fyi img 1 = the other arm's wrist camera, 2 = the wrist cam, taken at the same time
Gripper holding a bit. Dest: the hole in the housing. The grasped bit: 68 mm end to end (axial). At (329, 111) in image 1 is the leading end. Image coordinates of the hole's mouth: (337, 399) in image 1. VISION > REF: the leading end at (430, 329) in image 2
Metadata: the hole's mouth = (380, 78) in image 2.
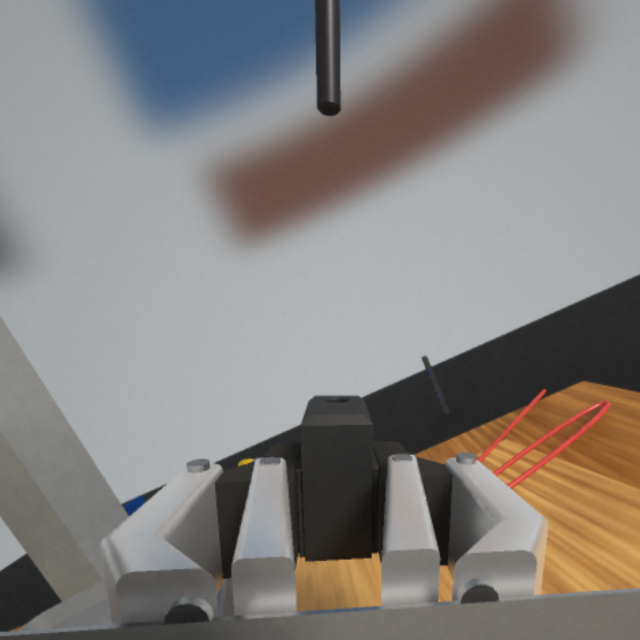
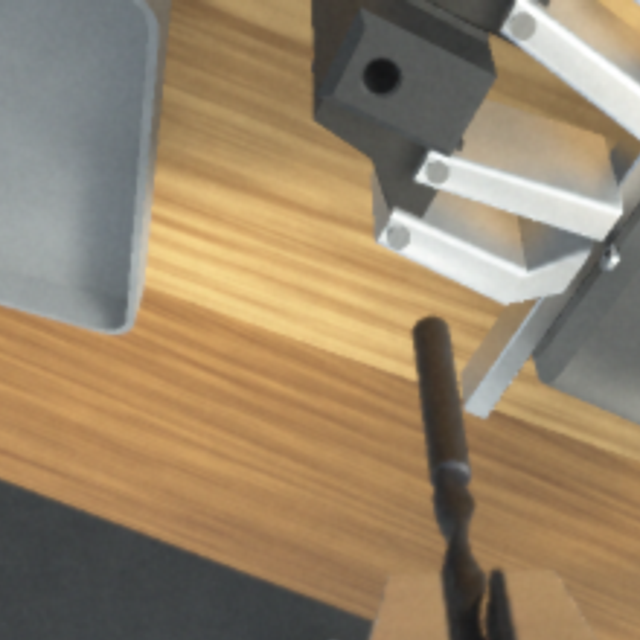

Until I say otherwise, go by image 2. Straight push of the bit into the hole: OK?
No. Move the bit 2.5 mm left and 3.0 mm closer to the camera. Then guide it straight in.
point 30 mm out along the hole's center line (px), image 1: (335, 282)
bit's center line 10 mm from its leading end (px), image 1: (328, 56)
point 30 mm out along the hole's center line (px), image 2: (392, 175)
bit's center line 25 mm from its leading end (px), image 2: (446, 450)
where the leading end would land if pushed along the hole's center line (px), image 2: (398, 93)
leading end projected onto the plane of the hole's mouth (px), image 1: (333, 402)
